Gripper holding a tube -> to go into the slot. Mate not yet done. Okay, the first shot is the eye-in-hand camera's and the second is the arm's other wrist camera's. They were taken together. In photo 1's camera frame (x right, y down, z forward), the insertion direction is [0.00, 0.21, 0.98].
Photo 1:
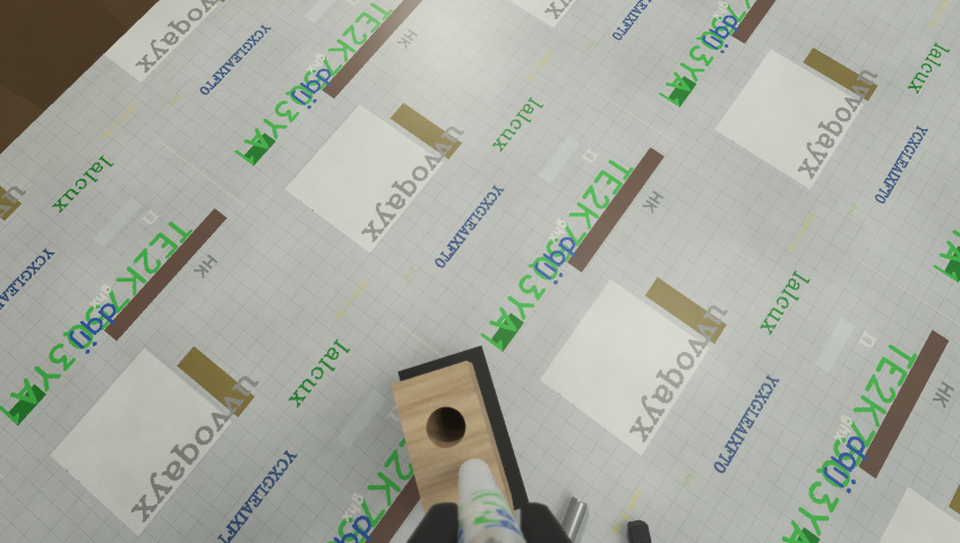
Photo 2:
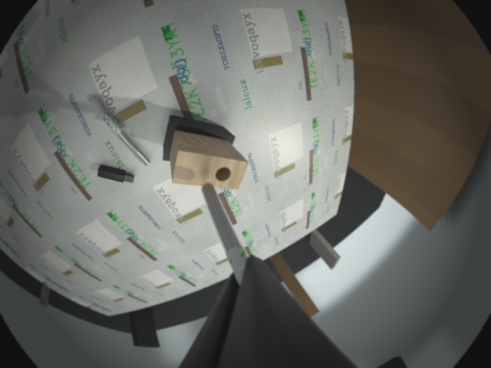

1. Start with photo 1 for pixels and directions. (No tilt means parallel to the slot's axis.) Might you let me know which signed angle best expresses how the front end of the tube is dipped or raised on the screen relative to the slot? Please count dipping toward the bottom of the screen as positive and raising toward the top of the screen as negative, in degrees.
+4°
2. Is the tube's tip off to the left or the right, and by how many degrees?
The left, 4°
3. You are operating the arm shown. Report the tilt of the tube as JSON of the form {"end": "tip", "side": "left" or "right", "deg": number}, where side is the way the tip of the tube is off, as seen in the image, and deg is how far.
{"end": "tip", "side": "left", "deg": 4}
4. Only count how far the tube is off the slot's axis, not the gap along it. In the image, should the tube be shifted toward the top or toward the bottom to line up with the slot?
Toward the top
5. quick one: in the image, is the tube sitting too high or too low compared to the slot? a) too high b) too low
b
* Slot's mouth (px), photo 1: (446, 427)
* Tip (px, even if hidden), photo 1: (474, 475)
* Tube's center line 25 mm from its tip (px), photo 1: (478, 492)
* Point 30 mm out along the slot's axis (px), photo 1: (434, 442)
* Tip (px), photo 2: (206, 186)
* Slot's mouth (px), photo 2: (223, 174)
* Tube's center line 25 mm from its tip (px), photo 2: (218, 214)
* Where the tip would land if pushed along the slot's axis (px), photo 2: (203, 178)
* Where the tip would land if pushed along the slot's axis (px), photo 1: (475, 468)
